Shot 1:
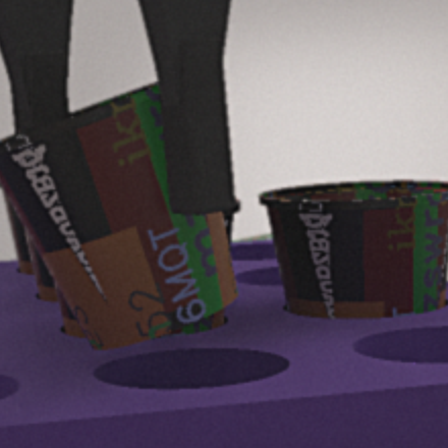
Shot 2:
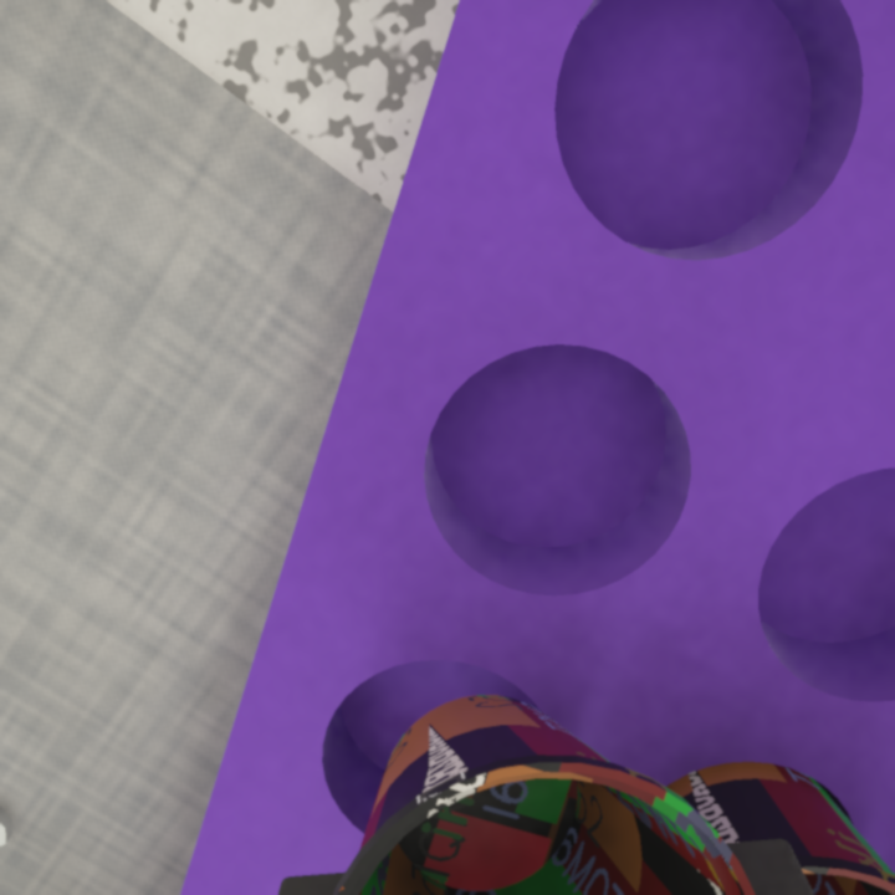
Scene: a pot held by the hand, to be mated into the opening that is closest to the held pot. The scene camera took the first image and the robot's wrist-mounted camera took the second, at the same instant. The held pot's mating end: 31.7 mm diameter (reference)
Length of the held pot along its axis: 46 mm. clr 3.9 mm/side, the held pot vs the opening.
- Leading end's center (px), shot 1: [164, 319]
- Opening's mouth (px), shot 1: [191, 367]
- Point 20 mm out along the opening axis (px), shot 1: [185, 268]
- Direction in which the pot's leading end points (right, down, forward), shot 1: [0.34, 0.94, 0.02]
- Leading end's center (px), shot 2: [482, 794]
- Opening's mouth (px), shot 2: [439, 763]
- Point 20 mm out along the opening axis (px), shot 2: [432, 853]
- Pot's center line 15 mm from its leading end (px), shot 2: [497, 842]
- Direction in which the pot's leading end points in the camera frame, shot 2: [-0.10, -0.05, 0.99]
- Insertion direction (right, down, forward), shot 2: [0.04, -0.30, 0.95]
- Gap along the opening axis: 8.9 mm
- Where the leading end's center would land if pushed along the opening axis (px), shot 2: [482, 758]
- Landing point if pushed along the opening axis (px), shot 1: [167, 363]

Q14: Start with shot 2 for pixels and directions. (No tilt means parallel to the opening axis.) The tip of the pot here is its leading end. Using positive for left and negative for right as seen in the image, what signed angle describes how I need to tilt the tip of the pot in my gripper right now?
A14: -7.7°

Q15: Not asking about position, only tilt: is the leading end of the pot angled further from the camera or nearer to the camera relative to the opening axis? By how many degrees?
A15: Further, 15.0°

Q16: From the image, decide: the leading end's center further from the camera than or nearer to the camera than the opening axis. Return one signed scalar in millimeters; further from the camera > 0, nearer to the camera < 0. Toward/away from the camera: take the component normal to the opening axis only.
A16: -1.6

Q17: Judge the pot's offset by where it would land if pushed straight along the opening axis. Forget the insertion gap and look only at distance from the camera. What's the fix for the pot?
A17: Move it away from the camera.

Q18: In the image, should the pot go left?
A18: Yes

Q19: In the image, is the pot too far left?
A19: No

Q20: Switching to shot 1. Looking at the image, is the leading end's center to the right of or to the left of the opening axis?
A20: Left
